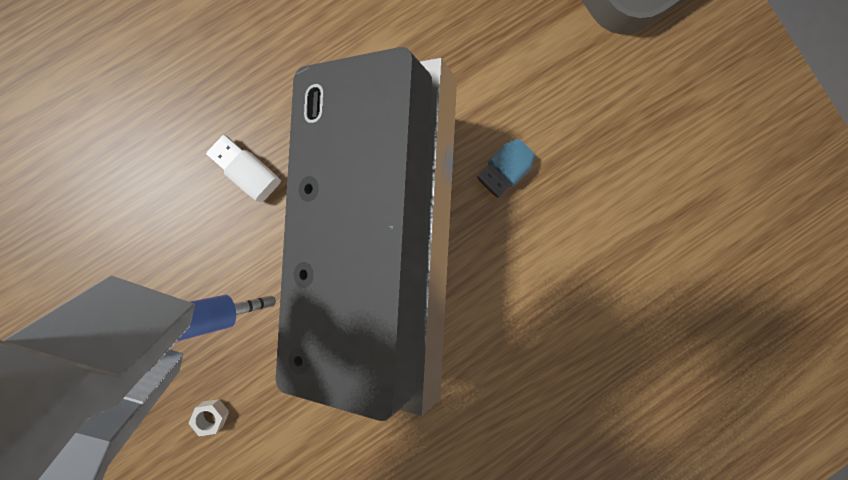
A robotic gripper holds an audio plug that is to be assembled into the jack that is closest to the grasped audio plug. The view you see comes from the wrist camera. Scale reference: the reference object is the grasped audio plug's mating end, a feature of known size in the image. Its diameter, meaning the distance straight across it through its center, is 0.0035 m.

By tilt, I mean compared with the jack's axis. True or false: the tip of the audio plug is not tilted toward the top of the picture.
False

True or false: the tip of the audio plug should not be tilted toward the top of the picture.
True

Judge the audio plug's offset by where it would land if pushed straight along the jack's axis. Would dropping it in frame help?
No

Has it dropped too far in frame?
Yes

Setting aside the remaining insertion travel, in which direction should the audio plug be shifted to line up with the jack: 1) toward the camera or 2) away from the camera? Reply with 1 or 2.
1

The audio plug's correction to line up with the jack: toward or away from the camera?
Toward

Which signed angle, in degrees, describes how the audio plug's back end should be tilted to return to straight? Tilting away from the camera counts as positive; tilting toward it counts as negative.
-13°

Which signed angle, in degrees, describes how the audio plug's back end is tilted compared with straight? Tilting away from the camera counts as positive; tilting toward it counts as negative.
+13°

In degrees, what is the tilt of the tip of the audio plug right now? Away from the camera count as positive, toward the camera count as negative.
-13°
